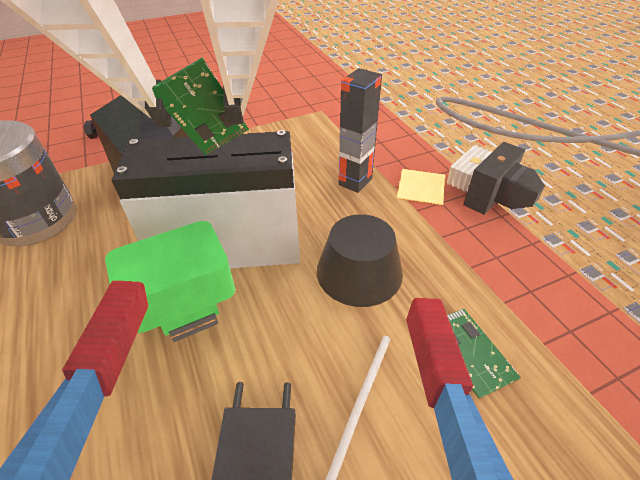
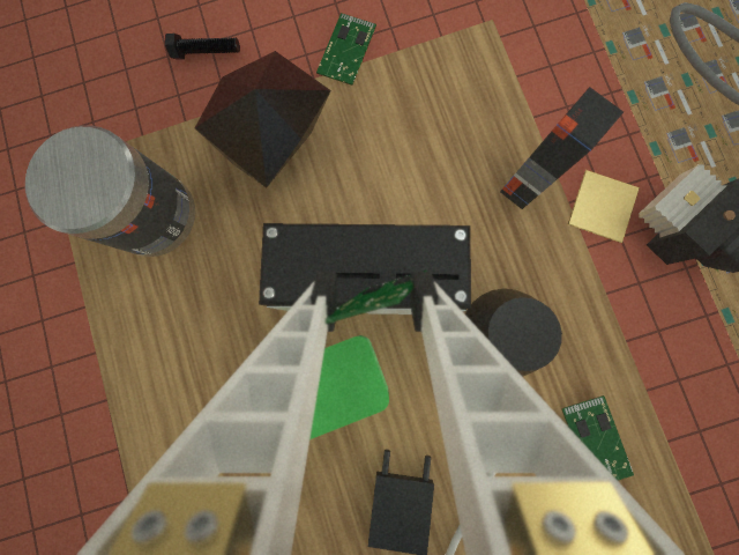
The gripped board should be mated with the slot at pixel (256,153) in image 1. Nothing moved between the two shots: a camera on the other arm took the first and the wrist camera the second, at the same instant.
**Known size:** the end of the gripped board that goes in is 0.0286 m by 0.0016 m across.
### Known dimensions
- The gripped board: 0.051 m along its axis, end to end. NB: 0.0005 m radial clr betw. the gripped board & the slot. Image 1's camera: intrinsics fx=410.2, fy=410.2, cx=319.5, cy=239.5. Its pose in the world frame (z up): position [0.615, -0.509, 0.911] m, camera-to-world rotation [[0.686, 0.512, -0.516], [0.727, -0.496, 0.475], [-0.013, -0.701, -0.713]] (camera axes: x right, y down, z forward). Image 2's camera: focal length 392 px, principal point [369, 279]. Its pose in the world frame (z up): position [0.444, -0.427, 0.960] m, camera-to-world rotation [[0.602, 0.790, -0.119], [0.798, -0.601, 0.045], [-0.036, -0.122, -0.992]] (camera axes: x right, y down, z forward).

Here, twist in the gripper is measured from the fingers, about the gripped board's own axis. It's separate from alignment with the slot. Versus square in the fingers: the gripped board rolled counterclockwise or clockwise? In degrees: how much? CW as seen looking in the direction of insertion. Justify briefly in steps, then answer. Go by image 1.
Across its tip, its midline runs from [205, 154] to [248, 128]
Square in the fingers, that would run from [204, 147] to [250, 135]
So it's rolled about 20° counterclockwise
So: 20° counterclockwise
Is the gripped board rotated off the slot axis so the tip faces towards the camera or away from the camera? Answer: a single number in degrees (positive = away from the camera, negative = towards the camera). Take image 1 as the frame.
17
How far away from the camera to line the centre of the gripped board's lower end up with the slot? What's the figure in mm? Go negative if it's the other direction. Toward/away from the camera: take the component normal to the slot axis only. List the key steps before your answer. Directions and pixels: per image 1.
Tip at [227, 141], slot at [256, 153]
Gap along the axis ≈ 11.5 mm
Pushed straight in, it lands at [230, 158]
Its miss has a component of 1.5 px towards the camera
Scale that way ≈ 0.95 px/mm
Offset = 1.5 / 0.95 = 1.6 mm
So: 1.6
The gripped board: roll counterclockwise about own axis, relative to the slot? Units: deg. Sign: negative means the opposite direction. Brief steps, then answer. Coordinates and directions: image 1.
Across its tip, its midline runs from [205, 154] to [248, 128]
Matched to the slot, that would run from [204, 148] to [250, 134]
So it's rolled about 18° counterclockwise
So: 18
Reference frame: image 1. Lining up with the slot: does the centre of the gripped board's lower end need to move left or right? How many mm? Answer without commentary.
15.2 mm right
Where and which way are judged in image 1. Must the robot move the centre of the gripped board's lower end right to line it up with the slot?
Yes
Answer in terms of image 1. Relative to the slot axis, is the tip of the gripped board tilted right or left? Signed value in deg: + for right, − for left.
18
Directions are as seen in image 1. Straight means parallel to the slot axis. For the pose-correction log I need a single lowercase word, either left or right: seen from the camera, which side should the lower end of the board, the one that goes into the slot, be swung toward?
left
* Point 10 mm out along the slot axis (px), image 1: [253, 139]
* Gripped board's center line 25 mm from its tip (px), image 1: [204, 112]
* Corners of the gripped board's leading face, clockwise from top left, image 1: [204, 153], [248, 128], [249, 129], [205, 155]
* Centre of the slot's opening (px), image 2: [427, 276]
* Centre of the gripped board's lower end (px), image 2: [396, 280]
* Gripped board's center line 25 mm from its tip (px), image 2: [380, 293]
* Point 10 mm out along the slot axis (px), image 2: [429, 273]
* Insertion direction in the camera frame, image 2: [0.04, 0.12, 0.99]
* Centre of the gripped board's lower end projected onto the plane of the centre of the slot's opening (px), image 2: [395, 283]
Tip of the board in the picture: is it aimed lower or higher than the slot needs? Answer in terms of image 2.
higher
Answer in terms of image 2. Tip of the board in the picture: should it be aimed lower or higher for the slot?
lower
